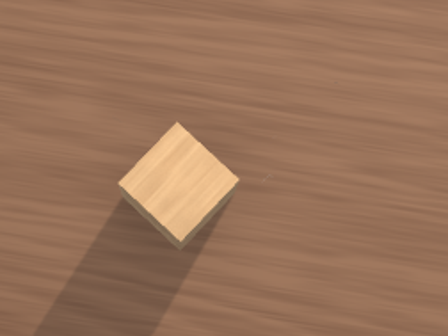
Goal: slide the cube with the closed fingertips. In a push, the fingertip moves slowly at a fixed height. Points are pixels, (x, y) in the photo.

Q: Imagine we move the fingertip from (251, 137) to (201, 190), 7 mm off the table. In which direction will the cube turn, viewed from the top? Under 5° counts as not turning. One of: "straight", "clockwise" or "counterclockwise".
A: clockwise
